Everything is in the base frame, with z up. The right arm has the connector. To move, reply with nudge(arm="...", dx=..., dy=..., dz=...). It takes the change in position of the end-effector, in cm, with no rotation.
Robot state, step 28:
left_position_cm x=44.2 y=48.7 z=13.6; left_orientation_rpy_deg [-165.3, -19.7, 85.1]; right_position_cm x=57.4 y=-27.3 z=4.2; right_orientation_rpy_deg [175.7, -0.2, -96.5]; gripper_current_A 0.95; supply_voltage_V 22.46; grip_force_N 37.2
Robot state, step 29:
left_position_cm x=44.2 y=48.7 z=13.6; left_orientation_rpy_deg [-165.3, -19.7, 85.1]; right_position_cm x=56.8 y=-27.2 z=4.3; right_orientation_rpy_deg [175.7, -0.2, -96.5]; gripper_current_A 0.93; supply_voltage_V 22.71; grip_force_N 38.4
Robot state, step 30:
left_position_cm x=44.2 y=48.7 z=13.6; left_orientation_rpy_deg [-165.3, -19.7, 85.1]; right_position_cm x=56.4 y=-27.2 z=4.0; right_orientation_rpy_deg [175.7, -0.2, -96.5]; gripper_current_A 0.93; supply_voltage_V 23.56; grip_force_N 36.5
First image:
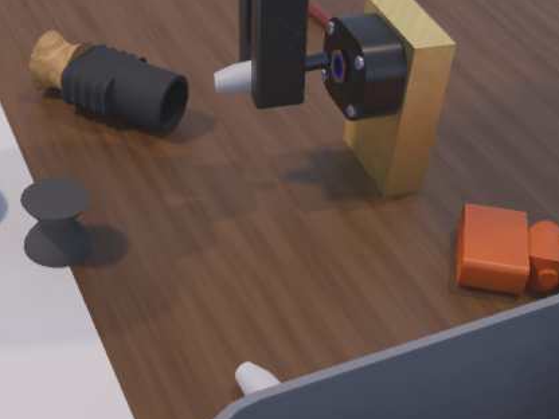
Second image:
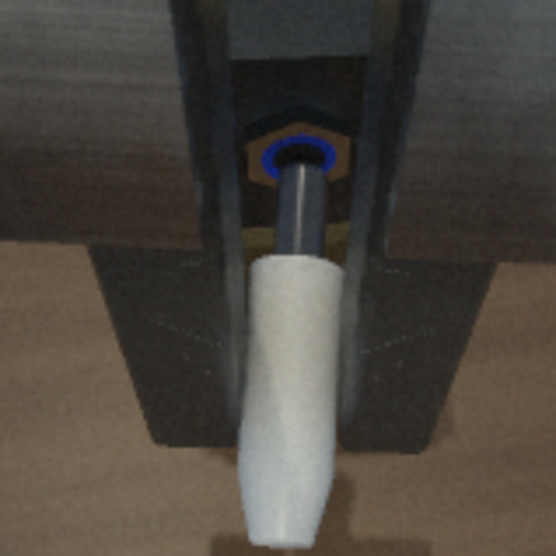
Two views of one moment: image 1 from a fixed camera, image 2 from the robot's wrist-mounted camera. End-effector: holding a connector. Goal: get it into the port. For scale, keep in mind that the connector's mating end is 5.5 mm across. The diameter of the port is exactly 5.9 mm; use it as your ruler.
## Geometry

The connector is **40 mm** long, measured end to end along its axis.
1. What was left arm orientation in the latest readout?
[-165.3, -19.7, 85.1]

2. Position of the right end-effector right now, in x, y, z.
x=56.4 y=-27.2 z=4.0

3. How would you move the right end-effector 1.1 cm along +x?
nudge(arm="right", dx=1.1, dy=0.0, dz=0.0)
